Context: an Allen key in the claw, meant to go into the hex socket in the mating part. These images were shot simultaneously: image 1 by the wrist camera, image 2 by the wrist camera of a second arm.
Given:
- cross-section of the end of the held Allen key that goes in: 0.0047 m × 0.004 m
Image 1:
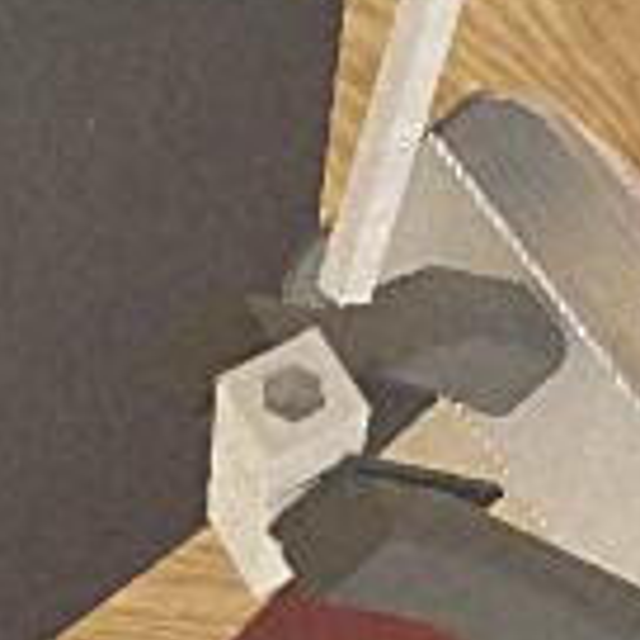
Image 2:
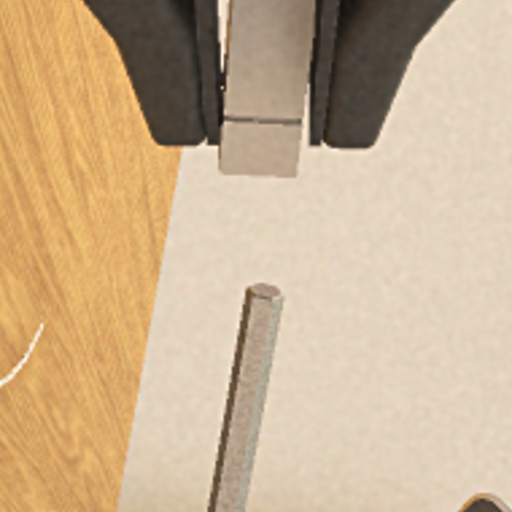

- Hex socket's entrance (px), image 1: (293, 392)
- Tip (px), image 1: (345, 285)
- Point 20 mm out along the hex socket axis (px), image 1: (310, 251)
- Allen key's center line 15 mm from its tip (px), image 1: (390, 137)
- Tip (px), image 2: (265, 290)
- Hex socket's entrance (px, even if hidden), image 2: (256, 154)
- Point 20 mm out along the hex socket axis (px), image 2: (242, 296)
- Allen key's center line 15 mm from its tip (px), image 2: (245, 401)
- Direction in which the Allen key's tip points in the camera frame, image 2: [0.16, -0.95, -0.27]
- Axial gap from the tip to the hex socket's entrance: 17.5 mm
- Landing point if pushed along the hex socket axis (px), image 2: (279, 163)
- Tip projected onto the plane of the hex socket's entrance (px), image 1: (328, 407)

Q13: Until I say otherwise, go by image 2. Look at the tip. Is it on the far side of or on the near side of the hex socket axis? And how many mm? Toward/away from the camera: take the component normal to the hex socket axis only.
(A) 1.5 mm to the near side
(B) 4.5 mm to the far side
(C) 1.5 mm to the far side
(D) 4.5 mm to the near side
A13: A

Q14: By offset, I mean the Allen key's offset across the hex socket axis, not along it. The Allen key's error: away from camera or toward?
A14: Toward the camera.

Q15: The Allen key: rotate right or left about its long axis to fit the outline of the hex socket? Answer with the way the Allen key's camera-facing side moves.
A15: Left

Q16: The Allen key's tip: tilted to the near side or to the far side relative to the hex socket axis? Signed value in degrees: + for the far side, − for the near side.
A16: 13

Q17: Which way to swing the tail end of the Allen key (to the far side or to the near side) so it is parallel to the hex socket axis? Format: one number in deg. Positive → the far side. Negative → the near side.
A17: 13

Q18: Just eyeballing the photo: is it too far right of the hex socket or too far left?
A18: It's too far right.

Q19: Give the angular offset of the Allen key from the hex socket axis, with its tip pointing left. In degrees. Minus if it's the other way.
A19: -4

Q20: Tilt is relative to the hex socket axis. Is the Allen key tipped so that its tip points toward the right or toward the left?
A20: Its tip points toward the right.
